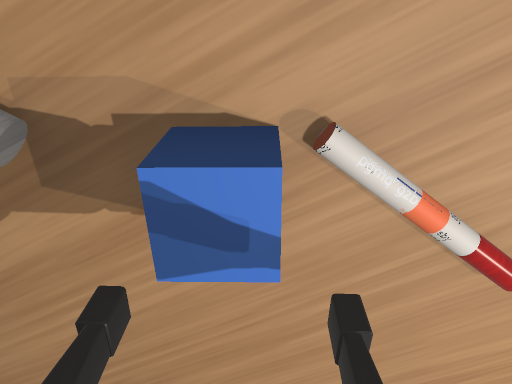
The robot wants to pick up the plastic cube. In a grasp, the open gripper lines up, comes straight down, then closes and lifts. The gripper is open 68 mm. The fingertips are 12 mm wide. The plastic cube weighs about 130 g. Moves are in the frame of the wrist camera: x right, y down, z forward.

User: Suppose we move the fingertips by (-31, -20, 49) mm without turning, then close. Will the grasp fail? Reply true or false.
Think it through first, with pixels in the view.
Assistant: Open fingertips: (101, 229) and (243, 234)
Their height above the table: 28 mm
Way in: a finger hits the plastic cube at (242, 279).
Answer: true

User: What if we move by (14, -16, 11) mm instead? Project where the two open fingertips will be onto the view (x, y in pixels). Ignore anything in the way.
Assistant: (177, 249) and (360, 255)
